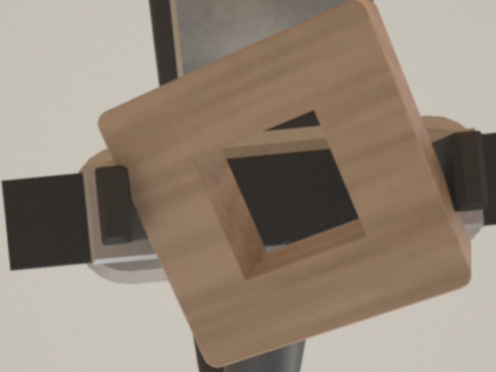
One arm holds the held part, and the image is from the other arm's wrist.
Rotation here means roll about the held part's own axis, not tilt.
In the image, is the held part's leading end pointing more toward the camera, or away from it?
toward
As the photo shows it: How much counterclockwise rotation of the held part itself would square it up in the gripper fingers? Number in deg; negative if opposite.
-19
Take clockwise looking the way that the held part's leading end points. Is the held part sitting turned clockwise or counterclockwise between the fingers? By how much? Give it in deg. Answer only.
clockwise, 19 degrees
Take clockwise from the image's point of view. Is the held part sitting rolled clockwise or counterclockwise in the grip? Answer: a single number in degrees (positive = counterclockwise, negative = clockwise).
19
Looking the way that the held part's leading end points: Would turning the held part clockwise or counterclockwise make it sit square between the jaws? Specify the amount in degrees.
counterclockwise, 19 degrees
